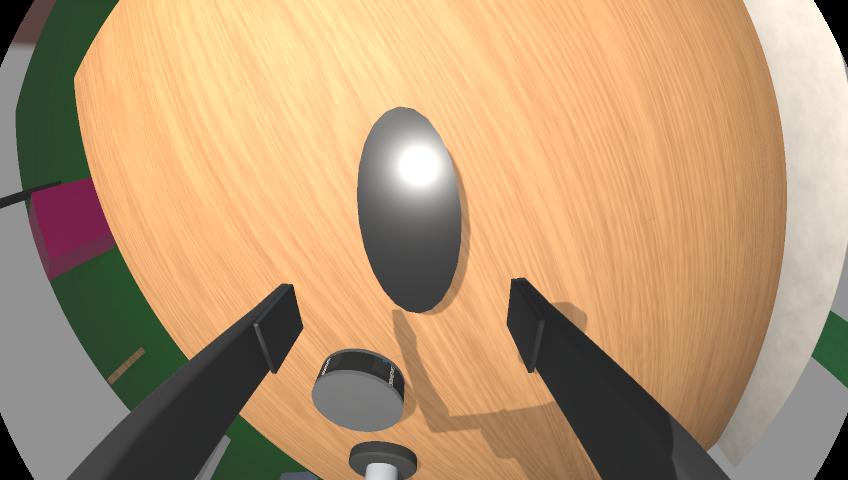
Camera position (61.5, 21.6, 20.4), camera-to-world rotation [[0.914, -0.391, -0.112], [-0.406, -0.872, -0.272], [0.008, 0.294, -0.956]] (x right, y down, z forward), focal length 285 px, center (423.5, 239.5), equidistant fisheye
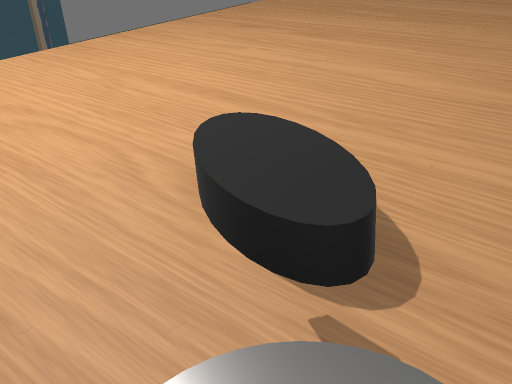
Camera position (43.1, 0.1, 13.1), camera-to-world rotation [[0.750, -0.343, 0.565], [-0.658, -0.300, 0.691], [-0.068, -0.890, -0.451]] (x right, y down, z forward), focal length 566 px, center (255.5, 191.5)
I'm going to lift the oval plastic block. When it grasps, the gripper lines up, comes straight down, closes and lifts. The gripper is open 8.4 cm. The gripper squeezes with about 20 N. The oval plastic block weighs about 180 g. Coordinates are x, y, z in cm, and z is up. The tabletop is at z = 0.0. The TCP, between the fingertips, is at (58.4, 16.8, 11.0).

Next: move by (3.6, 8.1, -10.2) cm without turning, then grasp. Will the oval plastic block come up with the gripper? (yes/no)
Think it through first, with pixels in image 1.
Open fingertips: (347, 112) and (470, 106)
Their height above the table: 0.8 cm
Way in: clear.
The fingers overlap it by 1.9 cm from their tips.
They meet a corner or a slope.
That's too steep for friction to hold.
Answer: no

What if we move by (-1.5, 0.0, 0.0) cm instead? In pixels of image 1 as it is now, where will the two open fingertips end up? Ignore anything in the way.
(274, 316) and (474, 316)

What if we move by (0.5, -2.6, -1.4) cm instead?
(347, 332) and (524, 325)

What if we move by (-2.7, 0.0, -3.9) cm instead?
(289, 286) and (439, 285)

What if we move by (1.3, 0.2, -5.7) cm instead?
(352, 246) and (499, 241)

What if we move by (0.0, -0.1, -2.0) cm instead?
(315, 288) and (497, 283)

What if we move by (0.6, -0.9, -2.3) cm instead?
(336, 294) and (512, 289)

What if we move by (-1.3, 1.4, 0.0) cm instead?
(259, 288) and (465, 287)
